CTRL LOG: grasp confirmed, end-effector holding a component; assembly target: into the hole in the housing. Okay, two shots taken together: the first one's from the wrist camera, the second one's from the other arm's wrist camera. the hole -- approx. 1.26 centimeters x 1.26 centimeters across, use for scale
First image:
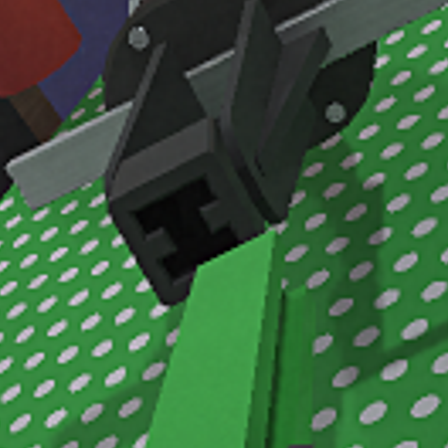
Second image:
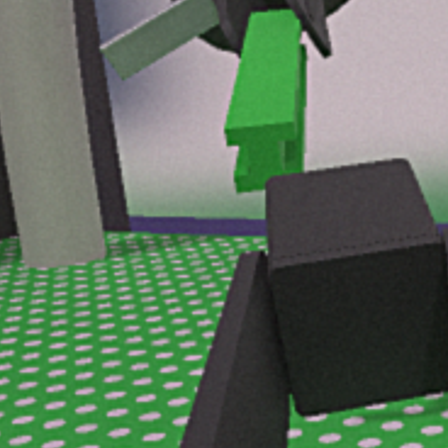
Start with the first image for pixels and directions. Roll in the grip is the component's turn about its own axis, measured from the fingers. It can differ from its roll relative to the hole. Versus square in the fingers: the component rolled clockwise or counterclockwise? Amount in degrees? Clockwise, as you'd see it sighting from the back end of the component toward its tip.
24° counterclockwise

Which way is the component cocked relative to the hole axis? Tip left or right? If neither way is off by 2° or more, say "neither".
right

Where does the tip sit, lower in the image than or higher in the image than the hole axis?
higher
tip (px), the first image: (257, 285)
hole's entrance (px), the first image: (188, 231)
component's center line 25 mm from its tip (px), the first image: (247, 347)
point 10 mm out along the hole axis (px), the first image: (186, 247)
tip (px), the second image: (264, 157)
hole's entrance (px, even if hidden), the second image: (347, 234)
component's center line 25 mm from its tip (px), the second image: (270, 113)
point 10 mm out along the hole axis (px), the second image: (342, 208)
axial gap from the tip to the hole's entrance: 43 mm
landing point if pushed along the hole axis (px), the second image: (268, 256)
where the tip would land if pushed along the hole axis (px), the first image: (252, 207)

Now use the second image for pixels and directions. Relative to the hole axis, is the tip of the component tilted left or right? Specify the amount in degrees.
3° left

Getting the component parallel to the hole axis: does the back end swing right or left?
left
